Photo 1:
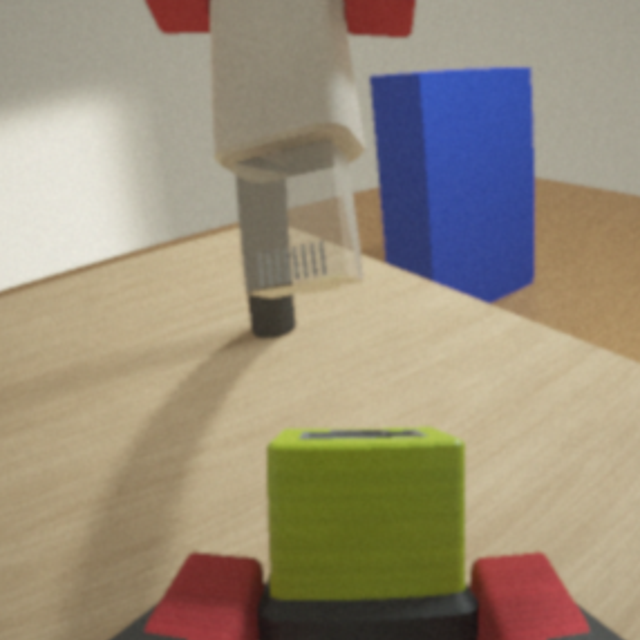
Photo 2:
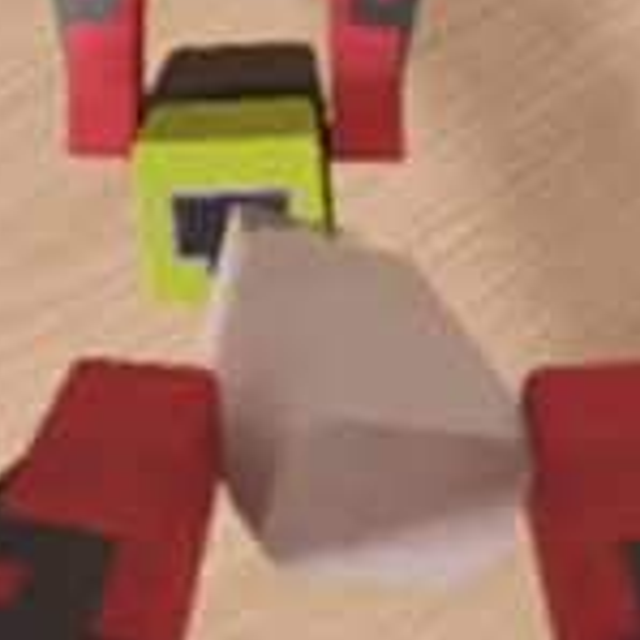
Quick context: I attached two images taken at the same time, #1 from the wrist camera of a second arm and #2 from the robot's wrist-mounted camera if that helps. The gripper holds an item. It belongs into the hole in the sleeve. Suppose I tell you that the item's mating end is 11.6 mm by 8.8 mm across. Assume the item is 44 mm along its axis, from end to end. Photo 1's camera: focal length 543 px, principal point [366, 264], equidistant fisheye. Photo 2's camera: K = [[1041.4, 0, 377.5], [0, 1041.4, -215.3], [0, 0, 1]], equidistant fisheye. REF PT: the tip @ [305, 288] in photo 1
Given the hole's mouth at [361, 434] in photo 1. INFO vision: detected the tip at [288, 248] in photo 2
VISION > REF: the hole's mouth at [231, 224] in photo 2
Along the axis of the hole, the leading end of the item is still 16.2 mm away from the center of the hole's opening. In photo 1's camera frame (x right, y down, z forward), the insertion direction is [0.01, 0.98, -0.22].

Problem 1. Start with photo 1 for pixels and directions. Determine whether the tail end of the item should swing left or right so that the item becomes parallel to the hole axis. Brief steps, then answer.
Tip at [305, 288]
30 mm back along its center line: [281, 49]
If it were straight, that would be at [310, 53]
The difference has a component of 29.3 px left
At about 7.91 px/mm, that's 29.3 / 7.91 = 3.7 mm
Its tail end leans asin(3.7 / 30) = 7° that way, so its tip points right
Answer: Right

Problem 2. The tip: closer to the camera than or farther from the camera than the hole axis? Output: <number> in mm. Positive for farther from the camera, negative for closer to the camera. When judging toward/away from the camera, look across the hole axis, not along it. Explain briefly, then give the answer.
Photo 1: tip at [305, 288], hole at [361, 434]
Photo 2: tip at [288, 248], hole at [231, 224]
Let g be the gap along the axis, d the offset away from photo 1's camera, and s the offset to the right in photo 1
s ≈ -6.1 mm
In photo 1 it looks 15.7 mm out along the axis: 1.0 g + 0.09 d = 15.7
In photo 2 it looks 1.5 mm out along the axis: 0.37 g + 0.91 d + 0.18 s = 1.5
Solving: g = 16.0 mm, d = -3.7 mm
Answer: -3.7

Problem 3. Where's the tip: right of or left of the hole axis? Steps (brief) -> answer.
Tip at [305, 288], hole at [361, 434]
Gap along the axis ≈ 16.2 mm
Pushed straight in, it lands at [305, 438]
Its miss has a component of 56.3 px left
Scale that way ≈ 9.19 px/mm
Offset = 56.3 / 9.19 = 6.1 mm
Answer: Left

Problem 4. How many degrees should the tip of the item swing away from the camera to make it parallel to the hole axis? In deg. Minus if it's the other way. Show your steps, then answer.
If it were straight, the item would be seen about 100° from end-on
It's seen about 98° from end-on
Its tail end leans 100 - 98 = 2° closer to the camera, so its tip points farther from the camera
Answer: -2

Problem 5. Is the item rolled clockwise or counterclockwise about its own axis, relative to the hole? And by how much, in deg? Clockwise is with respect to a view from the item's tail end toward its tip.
Clockwise, 19°

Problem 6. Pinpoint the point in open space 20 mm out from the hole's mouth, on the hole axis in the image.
[359, 261]

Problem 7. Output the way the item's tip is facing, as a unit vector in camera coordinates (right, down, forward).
[0.13, 0.98, -0.17]

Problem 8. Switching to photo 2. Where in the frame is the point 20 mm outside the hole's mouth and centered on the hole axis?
[221, 304]

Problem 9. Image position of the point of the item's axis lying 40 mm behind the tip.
[384, 476]

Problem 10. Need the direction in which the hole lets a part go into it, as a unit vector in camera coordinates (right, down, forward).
[-0.09, 0.05, 0.99]

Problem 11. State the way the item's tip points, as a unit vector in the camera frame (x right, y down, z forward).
[-0.21, 0.10, 0.97]

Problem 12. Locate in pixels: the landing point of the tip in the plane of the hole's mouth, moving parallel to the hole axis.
[286, 190]

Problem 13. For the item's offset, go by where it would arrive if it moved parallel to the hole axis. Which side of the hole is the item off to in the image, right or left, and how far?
Right, 5.6 mm

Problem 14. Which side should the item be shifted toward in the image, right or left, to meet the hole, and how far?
Left, 5.6 mm

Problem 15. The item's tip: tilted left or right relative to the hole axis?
Left

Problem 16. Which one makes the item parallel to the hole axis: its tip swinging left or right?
Right
